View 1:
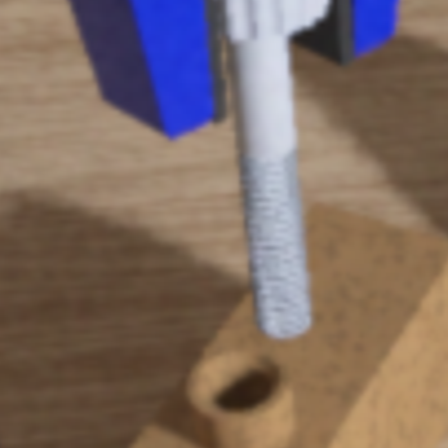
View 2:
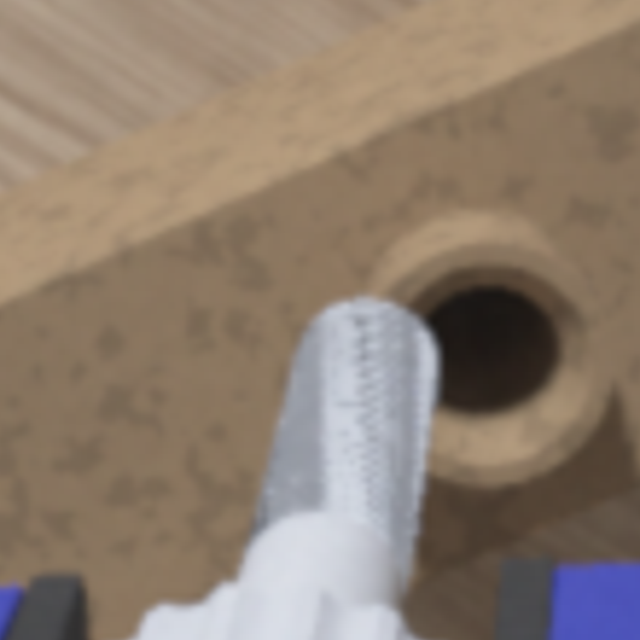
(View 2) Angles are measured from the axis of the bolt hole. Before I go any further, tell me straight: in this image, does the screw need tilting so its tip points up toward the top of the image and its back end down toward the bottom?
No
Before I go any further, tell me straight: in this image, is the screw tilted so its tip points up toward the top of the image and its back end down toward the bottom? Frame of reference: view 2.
Yes
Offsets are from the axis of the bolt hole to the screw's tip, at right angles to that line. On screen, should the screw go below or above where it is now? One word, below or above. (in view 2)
below
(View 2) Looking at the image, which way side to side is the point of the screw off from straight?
Right
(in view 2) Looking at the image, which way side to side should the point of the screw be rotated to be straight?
Left
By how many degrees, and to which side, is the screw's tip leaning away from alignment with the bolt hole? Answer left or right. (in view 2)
6 degrees, right
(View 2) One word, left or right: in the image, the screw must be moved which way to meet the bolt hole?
right
